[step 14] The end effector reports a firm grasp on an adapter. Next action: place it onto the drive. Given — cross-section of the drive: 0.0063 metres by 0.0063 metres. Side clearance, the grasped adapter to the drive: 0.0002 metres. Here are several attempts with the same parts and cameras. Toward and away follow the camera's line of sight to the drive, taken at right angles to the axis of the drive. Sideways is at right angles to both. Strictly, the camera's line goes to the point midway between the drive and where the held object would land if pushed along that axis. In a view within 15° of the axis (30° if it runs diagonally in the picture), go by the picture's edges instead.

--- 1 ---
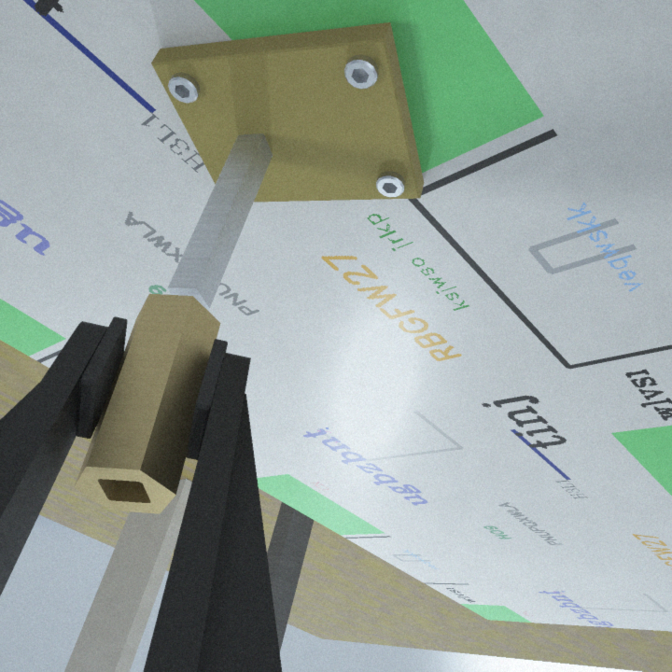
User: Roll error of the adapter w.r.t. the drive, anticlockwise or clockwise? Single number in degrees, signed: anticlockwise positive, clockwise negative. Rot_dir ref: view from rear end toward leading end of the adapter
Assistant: -13

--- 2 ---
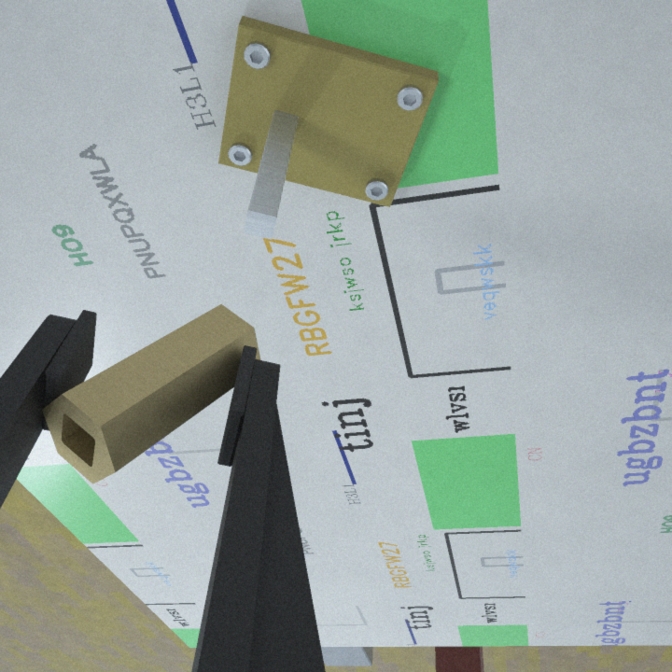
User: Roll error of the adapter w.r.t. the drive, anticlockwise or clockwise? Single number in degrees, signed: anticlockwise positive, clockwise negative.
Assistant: 0

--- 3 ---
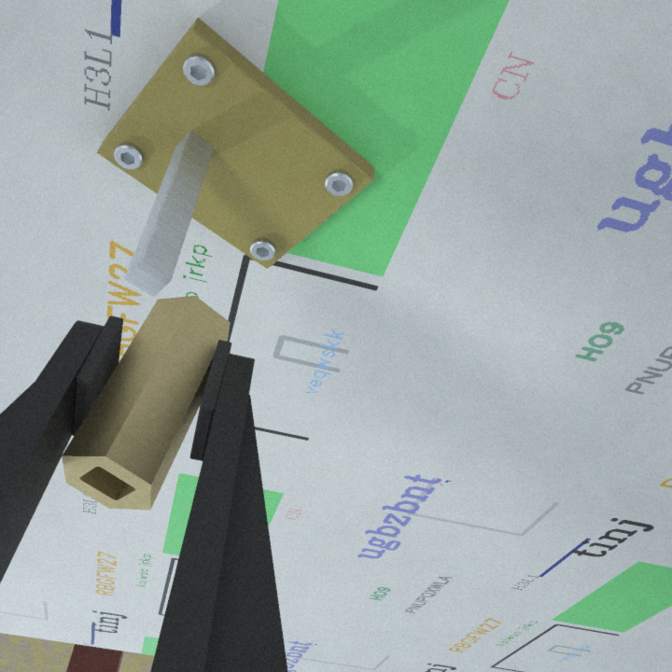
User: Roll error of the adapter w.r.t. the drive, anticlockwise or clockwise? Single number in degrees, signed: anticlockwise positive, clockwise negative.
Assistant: 1

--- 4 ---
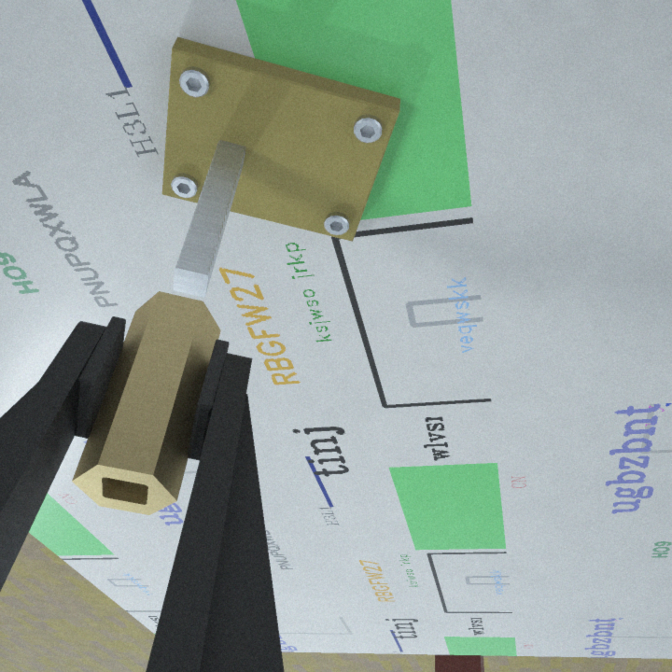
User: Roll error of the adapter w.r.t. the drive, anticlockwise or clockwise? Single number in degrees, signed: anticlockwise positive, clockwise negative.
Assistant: 0

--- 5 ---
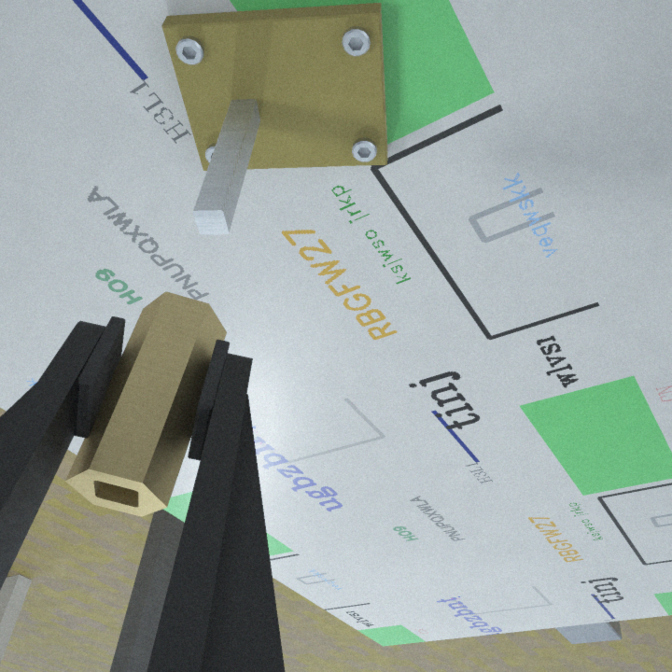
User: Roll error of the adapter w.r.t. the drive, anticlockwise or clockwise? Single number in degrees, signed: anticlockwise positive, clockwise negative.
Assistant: -20
